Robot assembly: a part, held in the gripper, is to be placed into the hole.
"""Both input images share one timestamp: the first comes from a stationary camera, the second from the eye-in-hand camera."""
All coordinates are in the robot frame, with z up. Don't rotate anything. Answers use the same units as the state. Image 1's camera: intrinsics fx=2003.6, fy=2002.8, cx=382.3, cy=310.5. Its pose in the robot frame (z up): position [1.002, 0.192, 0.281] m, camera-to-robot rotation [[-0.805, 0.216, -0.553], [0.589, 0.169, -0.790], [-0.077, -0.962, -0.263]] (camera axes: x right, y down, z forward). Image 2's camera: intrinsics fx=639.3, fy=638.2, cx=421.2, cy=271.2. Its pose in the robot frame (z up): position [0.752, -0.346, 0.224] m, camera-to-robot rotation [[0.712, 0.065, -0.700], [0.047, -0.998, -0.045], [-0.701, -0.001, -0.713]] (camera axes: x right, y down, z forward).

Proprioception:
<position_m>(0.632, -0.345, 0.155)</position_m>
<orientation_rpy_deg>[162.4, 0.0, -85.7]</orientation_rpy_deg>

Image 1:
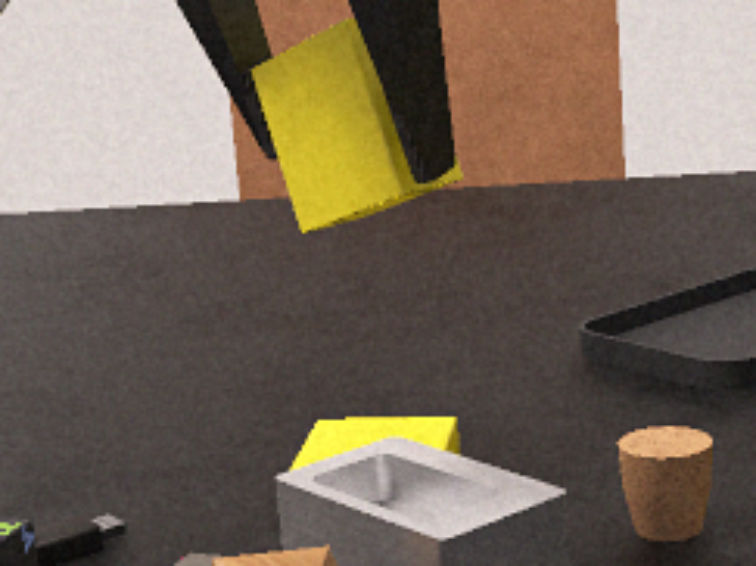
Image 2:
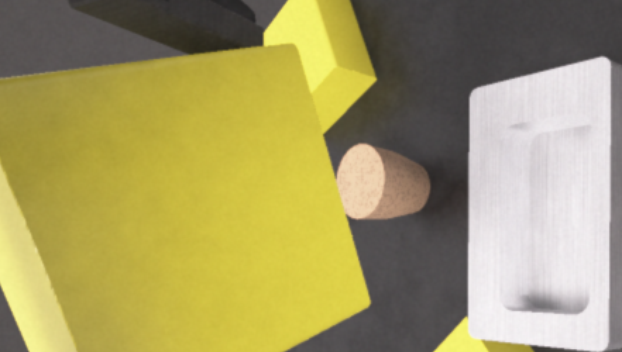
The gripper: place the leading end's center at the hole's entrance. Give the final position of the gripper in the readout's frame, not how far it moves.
(0.632, -0.345, 0.057)
